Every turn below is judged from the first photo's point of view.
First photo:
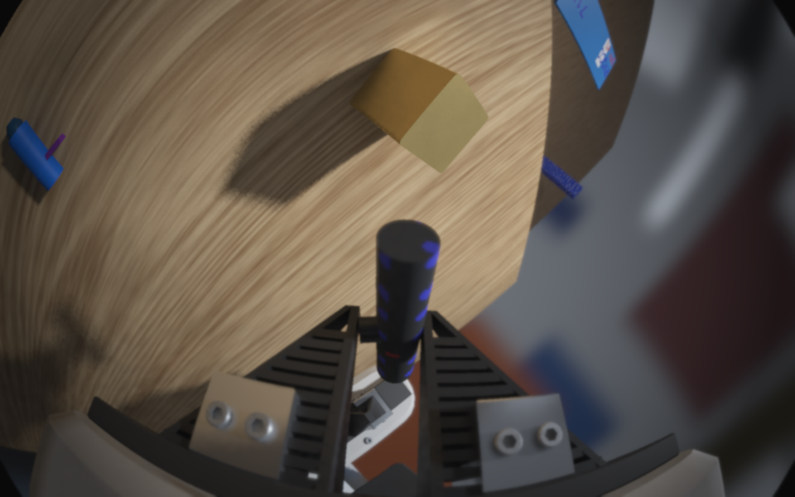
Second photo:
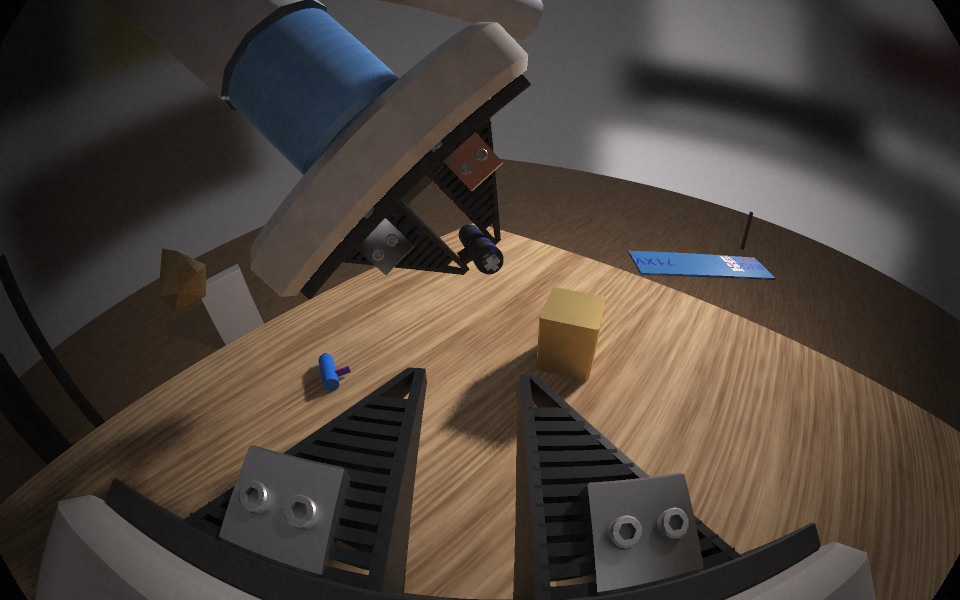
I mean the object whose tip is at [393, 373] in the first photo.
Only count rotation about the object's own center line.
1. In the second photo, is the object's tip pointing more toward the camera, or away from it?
Toward
